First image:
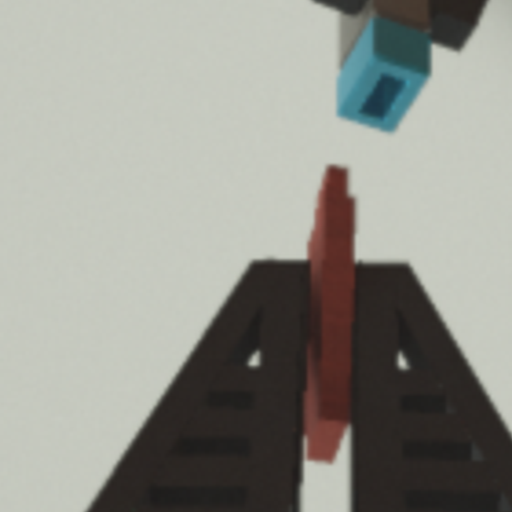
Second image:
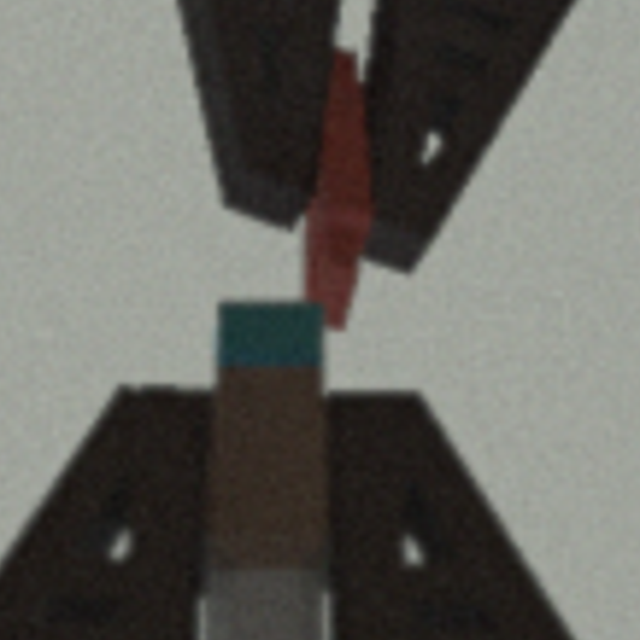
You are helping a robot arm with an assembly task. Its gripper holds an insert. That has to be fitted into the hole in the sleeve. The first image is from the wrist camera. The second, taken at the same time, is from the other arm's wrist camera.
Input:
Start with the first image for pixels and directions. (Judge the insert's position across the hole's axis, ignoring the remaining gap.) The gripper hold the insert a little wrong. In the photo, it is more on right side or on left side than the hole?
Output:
Left side

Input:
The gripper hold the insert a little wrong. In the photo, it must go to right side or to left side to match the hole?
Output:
Right side

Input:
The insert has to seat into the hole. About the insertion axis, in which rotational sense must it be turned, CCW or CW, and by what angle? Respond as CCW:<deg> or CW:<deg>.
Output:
CW:11.1

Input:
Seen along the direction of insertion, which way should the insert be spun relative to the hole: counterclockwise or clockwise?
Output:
It should be spun clockwise.

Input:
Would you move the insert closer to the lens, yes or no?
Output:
Yes

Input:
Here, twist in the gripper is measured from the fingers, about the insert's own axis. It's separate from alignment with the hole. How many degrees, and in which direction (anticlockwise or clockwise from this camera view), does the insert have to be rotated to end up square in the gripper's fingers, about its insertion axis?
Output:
11.3°, anticlockwise
